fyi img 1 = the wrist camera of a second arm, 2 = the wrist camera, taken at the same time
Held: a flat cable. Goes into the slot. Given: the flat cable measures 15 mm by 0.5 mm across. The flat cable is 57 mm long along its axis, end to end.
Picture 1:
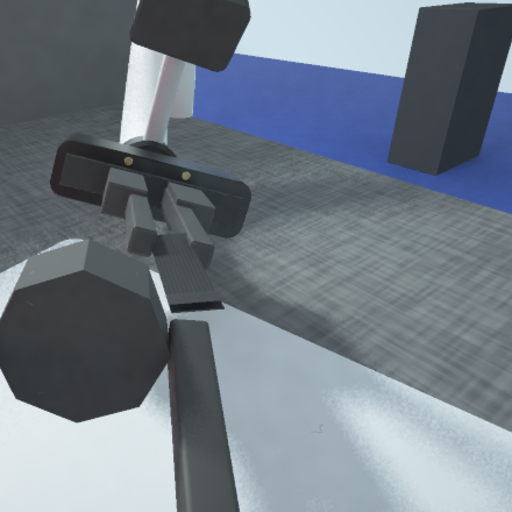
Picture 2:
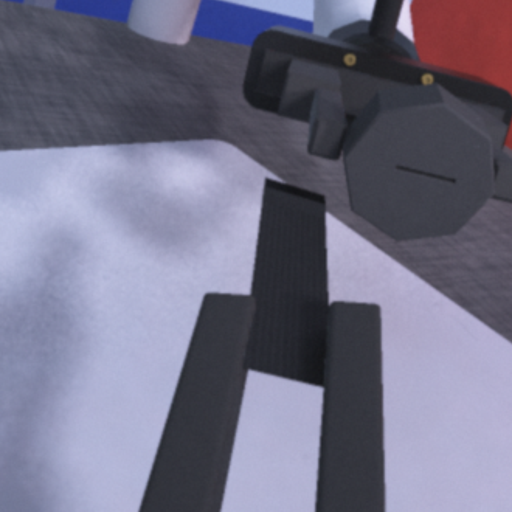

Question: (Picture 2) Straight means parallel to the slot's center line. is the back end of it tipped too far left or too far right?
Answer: right
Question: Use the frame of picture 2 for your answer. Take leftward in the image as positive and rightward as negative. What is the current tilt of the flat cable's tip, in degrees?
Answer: 3°
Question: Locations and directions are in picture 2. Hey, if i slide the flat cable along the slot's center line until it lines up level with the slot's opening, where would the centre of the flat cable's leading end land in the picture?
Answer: [298, 166]
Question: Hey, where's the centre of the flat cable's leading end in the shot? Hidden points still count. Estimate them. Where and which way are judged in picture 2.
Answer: [295, 187]
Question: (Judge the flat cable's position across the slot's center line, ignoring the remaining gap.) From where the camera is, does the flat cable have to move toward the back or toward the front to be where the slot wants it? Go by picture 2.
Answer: back
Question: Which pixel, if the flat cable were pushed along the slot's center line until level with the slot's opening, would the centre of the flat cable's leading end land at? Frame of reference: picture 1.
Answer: [203, 335]
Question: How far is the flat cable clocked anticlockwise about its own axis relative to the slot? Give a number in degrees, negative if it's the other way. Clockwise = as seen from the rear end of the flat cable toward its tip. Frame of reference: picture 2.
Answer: -7
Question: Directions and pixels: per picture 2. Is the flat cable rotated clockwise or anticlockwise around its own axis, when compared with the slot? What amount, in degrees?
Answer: Clockwise, 7°
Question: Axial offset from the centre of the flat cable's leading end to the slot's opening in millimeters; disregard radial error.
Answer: 11.4 mm
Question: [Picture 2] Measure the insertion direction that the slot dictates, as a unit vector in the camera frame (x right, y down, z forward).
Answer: [0.01, -0.38, 0.93]
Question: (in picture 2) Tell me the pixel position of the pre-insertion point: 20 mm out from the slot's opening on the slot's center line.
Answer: [434, 214]
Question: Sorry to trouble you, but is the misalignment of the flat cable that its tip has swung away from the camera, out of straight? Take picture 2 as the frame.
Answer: No
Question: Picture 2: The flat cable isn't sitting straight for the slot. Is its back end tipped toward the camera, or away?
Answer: Away
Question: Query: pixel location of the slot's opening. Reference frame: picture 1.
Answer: [81, 307]
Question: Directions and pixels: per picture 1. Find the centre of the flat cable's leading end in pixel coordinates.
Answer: [197, 310]
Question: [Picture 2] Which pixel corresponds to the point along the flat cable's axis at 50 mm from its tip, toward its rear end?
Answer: [288, 343]
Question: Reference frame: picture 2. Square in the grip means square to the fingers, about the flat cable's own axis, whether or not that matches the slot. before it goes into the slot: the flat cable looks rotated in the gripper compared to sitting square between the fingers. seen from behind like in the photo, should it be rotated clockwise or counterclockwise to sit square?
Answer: counterclockwise
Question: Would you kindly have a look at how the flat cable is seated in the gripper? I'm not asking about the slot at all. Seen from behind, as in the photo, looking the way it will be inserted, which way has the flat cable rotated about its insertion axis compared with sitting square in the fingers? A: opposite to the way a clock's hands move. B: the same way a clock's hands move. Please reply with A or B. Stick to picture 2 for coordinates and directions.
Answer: B
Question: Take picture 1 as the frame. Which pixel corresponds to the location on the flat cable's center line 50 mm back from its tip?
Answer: [169, 241]
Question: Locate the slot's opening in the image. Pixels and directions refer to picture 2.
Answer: [425, 174]
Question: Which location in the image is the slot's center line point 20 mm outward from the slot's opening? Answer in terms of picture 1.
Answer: [87, 269]
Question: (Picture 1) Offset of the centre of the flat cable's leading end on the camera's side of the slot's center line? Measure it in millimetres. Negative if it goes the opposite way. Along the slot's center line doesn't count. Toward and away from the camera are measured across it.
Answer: -9.4
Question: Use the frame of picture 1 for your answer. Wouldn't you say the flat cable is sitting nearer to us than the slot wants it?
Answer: No
